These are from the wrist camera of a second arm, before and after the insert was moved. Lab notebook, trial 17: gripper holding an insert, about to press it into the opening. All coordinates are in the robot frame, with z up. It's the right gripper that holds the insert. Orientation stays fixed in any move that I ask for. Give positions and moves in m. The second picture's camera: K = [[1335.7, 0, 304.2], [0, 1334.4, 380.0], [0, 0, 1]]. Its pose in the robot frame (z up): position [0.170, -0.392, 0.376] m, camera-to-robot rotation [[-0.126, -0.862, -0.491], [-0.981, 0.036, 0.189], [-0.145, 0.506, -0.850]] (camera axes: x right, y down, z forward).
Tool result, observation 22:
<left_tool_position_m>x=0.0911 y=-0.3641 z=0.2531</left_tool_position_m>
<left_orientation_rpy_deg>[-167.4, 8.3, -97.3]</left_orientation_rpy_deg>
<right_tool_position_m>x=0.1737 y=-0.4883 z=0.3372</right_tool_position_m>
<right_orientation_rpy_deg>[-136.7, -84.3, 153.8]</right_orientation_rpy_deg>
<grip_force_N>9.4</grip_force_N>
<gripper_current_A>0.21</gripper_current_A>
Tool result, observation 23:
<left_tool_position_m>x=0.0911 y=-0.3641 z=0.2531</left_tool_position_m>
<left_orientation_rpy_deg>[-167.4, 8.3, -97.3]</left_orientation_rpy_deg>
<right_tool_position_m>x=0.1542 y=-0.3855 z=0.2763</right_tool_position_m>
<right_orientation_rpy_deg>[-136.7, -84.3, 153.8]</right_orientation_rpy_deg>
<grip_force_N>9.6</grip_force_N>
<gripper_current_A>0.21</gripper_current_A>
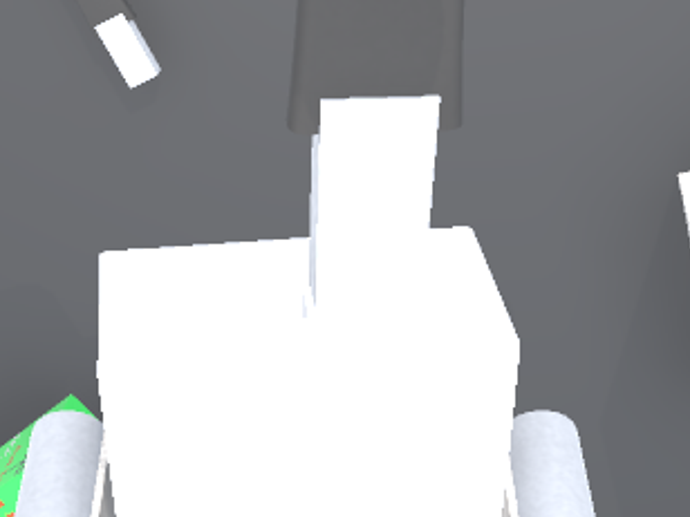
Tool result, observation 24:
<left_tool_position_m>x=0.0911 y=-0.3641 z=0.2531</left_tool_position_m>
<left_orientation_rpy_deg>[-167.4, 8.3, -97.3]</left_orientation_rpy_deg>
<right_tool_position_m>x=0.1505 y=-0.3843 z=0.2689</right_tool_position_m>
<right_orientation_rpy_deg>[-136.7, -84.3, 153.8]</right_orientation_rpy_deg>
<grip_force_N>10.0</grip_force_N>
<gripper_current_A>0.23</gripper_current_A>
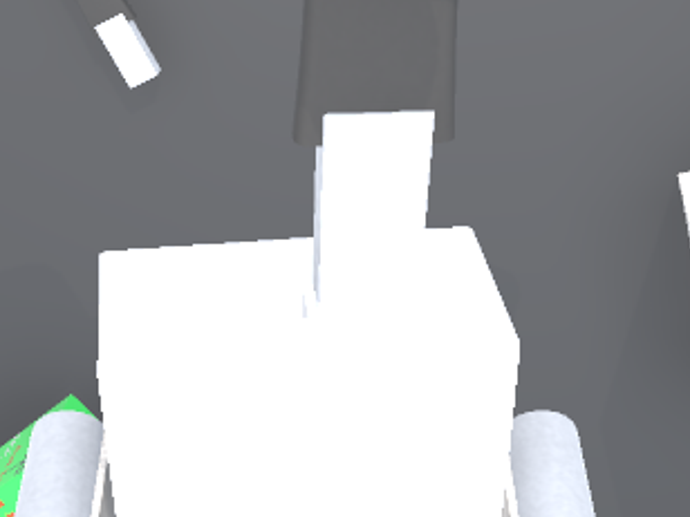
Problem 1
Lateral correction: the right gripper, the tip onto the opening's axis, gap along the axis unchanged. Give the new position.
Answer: x=0.1523 y=-0.3730 z=0.2658
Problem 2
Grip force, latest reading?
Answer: 10.0 N
